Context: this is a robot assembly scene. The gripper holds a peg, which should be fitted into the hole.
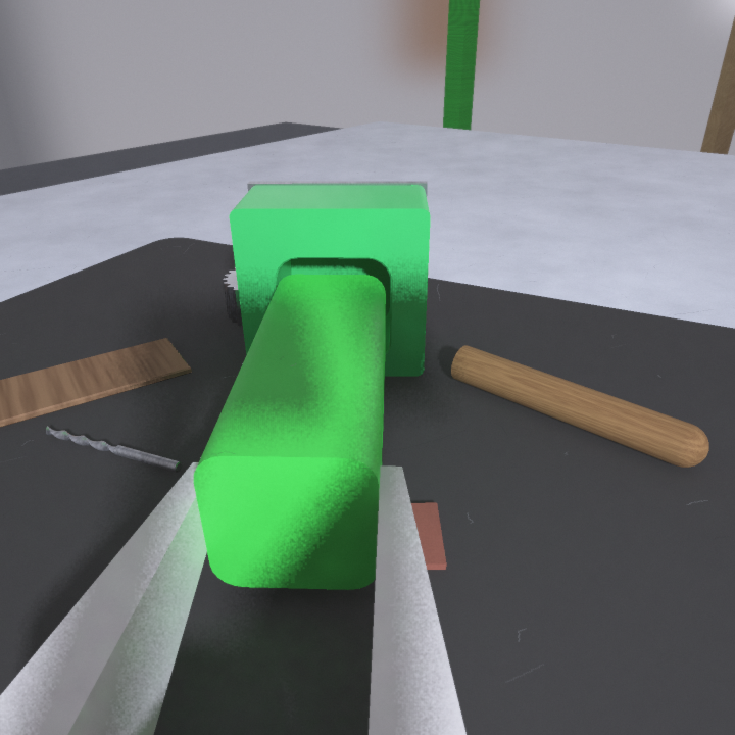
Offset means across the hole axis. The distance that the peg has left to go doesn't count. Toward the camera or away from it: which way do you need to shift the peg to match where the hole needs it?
Toward
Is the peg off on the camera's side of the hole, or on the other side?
the other side
